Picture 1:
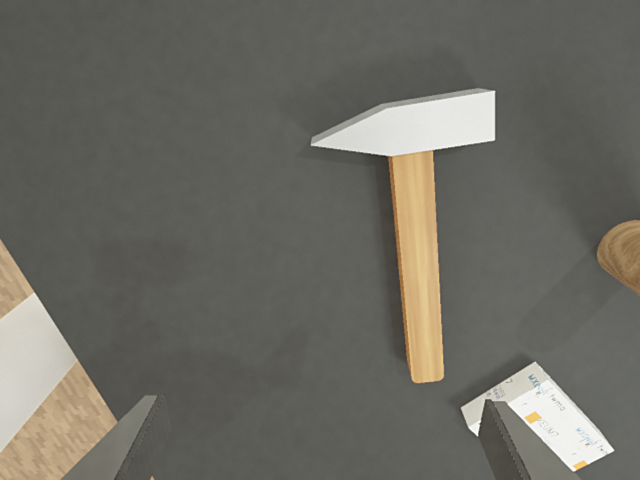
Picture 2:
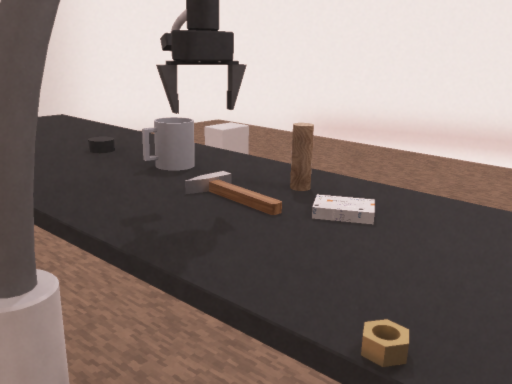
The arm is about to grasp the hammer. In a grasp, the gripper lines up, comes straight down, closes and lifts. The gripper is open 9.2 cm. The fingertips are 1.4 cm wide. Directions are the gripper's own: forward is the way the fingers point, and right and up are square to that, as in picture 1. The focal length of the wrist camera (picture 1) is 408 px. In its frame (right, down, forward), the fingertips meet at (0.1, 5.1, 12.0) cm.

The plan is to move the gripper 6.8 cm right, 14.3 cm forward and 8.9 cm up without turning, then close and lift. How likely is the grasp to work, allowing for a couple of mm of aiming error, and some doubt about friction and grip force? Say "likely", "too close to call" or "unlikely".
unlikely
